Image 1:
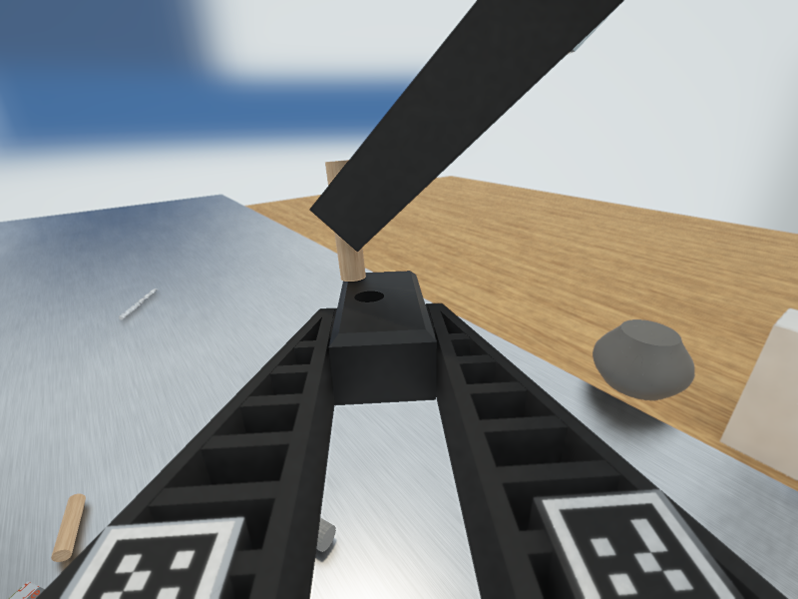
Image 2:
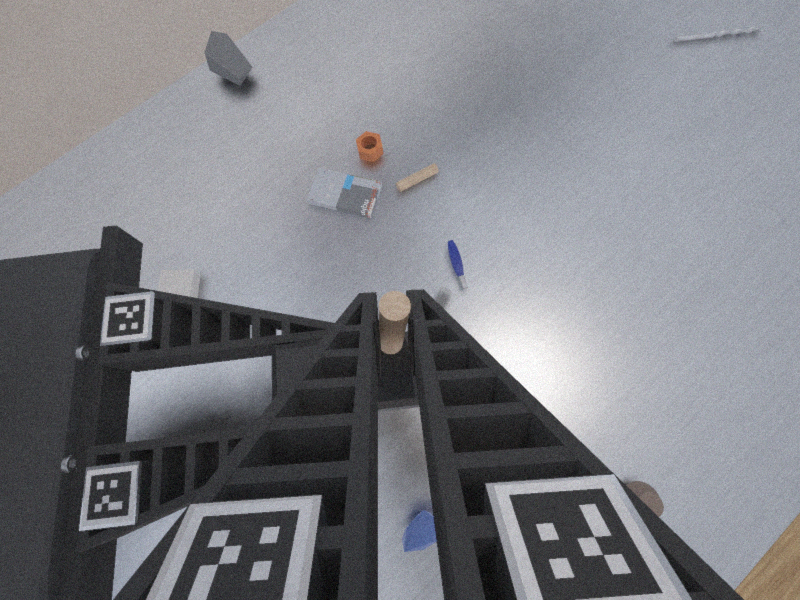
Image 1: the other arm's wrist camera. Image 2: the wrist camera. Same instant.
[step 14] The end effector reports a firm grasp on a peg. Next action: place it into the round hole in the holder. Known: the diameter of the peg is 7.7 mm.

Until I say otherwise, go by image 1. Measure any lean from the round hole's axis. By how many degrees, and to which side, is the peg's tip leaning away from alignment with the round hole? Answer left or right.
3 degrees, right

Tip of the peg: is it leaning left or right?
Right.

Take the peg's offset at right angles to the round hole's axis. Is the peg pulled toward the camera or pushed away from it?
pushed

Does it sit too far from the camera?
Yes.
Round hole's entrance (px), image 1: [369, 296]
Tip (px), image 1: [353, 277]
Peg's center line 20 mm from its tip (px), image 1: [345, 211]
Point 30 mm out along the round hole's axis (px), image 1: [362, 181]
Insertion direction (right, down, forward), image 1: [0.03, 0.92, 0.38]
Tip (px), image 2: [390, 342]
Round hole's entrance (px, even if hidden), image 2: [344, 363]
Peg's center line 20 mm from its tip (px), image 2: [392, 323]
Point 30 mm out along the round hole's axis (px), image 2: [330, 343]
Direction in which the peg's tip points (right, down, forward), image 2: [-0.04, 0.36, 0.93]
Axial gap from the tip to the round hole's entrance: 0 mm
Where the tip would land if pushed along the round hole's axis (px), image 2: [390, 342]
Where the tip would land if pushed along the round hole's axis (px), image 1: [353, 278]

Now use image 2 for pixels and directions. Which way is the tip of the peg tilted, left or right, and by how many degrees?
Left, 2 degrees

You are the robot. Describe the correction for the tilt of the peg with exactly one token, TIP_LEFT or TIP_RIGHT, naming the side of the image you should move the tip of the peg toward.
TIP_RIGHT
